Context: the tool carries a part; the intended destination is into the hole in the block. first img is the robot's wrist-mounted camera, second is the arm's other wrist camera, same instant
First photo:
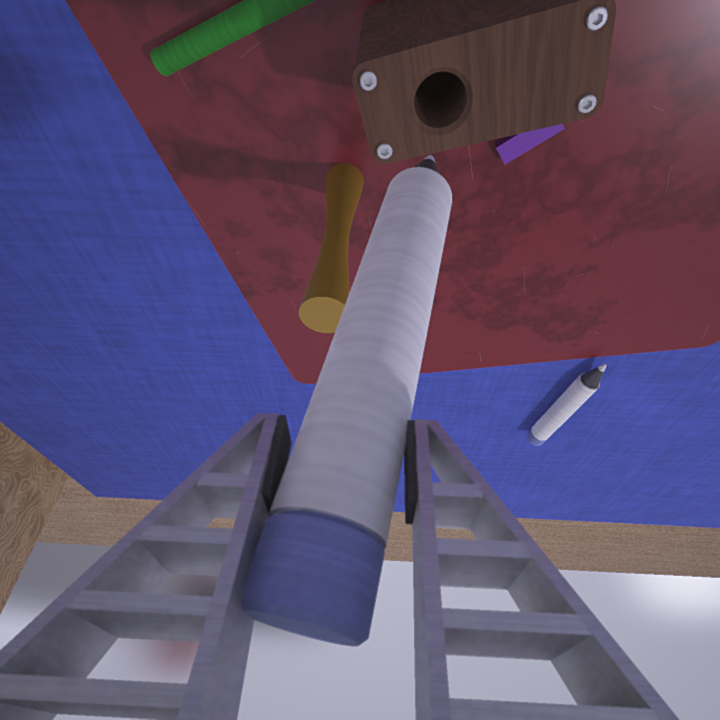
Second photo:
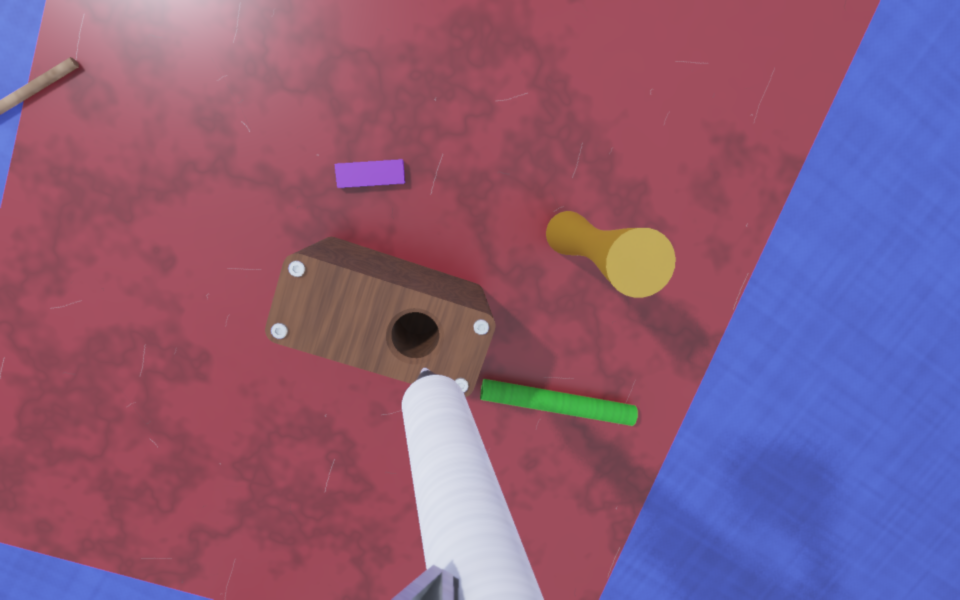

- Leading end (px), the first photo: [430, 158]
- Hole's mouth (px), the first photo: [440, 103]
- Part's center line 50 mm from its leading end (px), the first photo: [401, 261]
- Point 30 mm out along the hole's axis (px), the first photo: [445, 144]
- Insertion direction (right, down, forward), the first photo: [0.05, -0.79, 0.62]
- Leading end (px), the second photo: [424, 370]
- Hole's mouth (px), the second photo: [415, 336]
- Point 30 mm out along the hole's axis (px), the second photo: [410, 360]
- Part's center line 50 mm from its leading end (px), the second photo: [447, 457]
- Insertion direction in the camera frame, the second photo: [-0.06, -0.20, 0.98]
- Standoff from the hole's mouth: 36 mm
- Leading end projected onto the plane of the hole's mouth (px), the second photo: [427, 340]
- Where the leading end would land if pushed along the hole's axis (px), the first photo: [426, 107]
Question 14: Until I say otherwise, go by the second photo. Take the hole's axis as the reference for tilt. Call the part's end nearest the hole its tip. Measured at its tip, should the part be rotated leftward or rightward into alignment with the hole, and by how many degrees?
Rightward, 9°
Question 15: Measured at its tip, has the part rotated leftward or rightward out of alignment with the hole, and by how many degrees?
Leftward, 9°
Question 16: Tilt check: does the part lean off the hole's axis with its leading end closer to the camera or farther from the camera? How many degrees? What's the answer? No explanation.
Closer, 4°
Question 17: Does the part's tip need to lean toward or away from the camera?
It needs to lean away from the camera.
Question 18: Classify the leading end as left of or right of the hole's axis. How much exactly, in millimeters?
Right, 5 mm
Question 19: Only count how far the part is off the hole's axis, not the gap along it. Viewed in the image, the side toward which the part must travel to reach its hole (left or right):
Left
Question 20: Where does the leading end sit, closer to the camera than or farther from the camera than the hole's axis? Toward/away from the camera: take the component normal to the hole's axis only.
Farther
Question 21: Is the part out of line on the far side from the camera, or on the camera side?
On the far side from the camera, 1 mm.
